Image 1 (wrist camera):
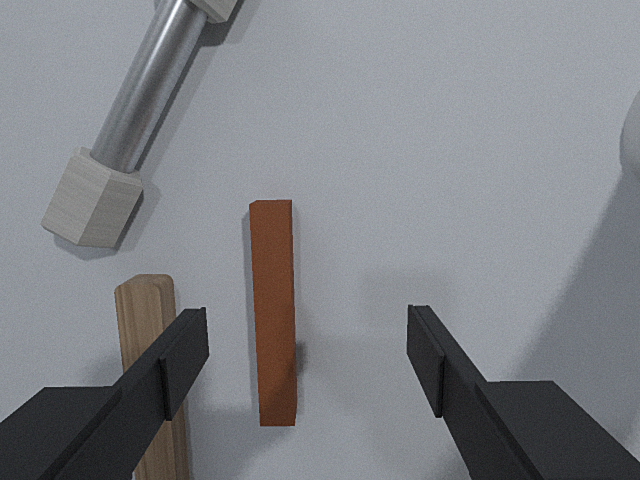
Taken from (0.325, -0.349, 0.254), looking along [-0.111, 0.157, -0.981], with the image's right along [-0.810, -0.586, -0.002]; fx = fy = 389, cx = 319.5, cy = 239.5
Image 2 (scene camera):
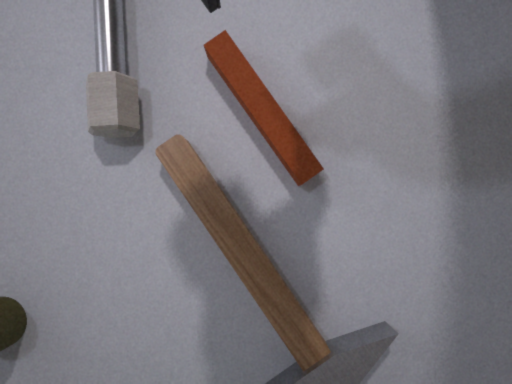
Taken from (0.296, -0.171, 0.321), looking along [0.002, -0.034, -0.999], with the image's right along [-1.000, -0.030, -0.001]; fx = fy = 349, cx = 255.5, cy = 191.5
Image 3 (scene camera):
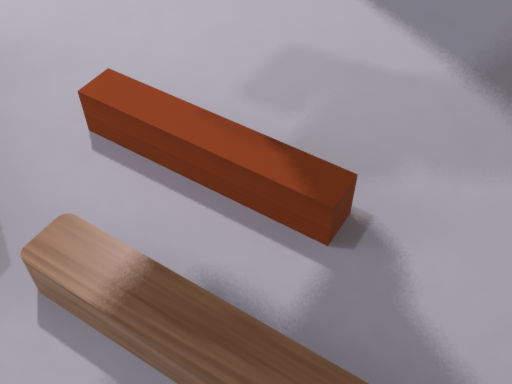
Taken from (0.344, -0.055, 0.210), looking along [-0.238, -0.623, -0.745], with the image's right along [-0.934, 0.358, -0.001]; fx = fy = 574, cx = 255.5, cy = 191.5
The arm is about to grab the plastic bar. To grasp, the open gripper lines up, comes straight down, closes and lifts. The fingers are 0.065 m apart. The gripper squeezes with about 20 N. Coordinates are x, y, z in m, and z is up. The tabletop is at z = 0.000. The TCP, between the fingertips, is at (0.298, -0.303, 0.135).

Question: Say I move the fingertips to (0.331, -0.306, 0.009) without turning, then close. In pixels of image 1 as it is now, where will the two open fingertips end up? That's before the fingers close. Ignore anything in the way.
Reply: (222, 214) and (325, 213)

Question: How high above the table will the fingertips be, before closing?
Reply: 0.009 m

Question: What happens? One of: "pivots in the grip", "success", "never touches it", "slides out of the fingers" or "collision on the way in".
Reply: success
